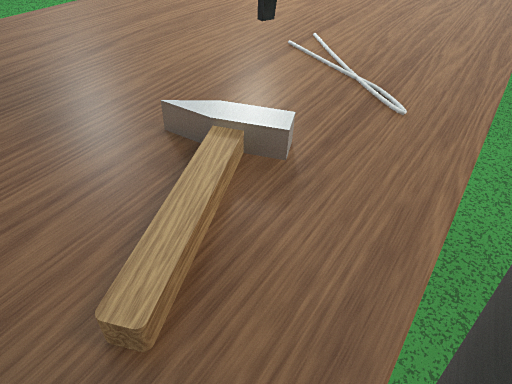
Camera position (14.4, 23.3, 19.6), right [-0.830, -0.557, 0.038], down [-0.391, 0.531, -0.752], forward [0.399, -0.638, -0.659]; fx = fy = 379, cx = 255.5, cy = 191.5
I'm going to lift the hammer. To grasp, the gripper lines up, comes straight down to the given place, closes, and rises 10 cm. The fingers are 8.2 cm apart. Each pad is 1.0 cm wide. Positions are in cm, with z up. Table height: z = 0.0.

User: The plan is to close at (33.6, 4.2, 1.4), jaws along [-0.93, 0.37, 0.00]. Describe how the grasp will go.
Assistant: A finger hits the hammer on the way in.
